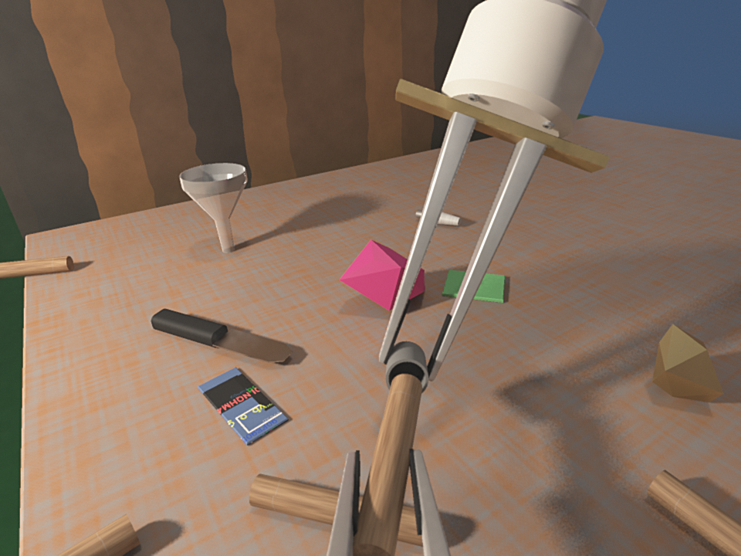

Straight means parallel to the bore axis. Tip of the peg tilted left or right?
Right
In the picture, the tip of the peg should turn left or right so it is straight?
left
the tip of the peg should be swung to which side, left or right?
left
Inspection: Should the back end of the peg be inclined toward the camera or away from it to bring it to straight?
The back end should be inclined 16.4° toward the camera.
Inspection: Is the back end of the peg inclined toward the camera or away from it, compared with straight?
The back end is inclined 16.4° away from the camera.
